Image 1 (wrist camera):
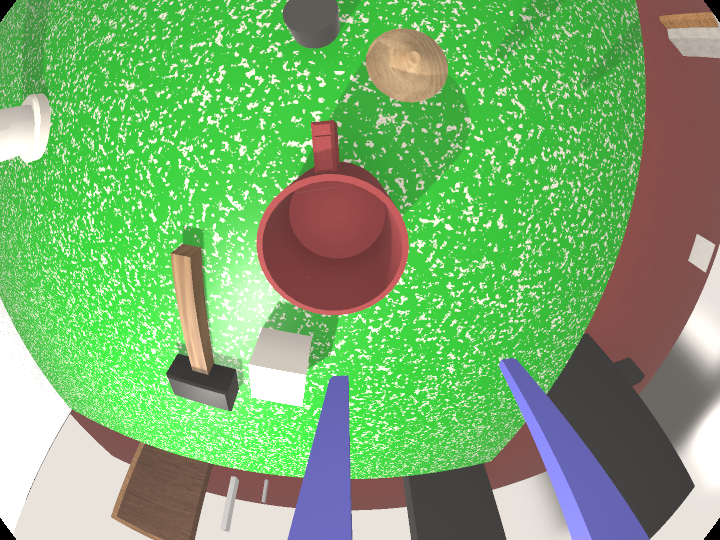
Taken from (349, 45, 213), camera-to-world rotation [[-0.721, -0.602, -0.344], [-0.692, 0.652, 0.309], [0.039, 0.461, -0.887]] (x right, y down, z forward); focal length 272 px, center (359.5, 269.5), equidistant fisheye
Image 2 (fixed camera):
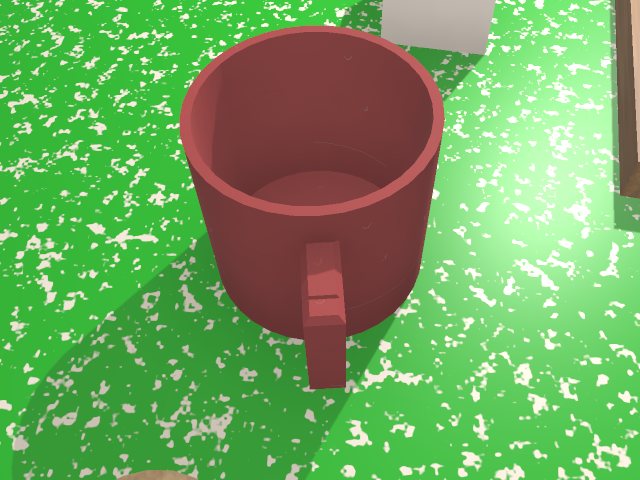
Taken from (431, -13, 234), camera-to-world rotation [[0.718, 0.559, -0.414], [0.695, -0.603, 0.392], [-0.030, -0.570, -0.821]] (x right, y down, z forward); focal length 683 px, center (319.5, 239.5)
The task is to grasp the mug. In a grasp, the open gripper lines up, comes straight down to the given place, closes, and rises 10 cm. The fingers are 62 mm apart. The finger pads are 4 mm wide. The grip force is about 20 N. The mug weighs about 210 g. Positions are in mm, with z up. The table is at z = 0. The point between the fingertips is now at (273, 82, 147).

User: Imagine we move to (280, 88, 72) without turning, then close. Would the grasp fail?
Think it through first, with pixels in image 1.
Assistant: Open fingertips: (333, 278) and (435, 274)
Their height above the table: 72 mm
Way in: clear.
The fingers overlap it by 7 mm from their tips.
Width at the pads: 6 mm
Once gripped, the pads press on it head-on.
Weight: about 210 g
Center of mass: (334, 217), 44 mm horizontally from the middle of where it's gripped
The pads can hold that.
Answer: No

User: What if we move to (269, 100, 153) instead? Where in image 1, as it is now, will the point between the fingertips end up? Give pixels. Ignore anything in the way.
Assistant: (403, 409)

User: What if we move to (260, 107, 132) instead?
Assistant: (398, 388)
